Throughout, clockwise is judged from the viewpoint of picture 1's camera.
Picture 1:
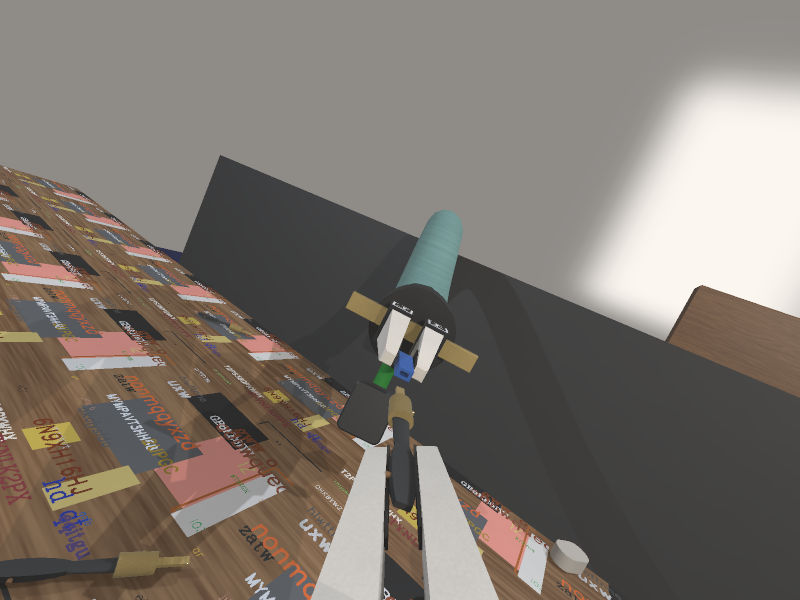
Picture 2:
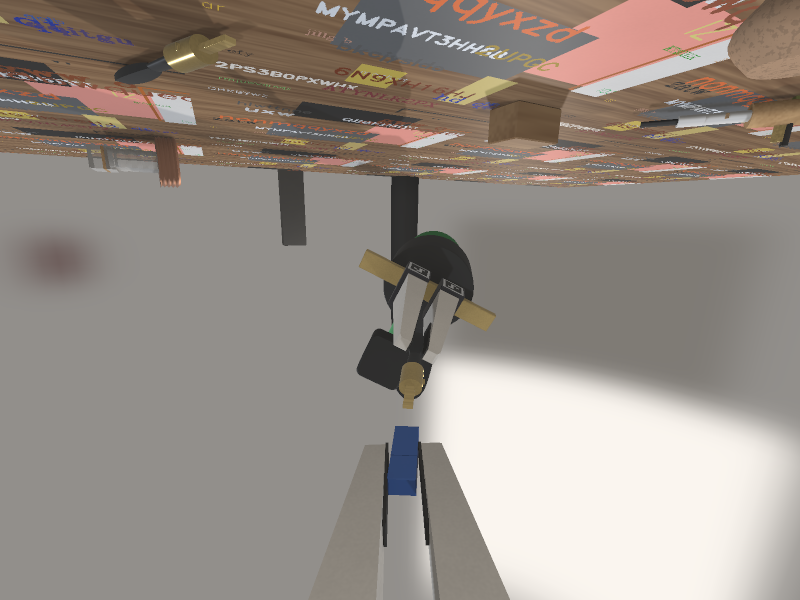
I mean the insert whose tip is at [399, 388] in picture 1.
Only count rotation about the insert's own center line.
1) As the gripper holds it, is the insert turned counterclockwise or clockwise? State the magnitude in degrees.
Clockwise, 24.4°
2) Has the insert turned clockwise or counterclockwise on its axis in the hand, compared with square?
Clockwise
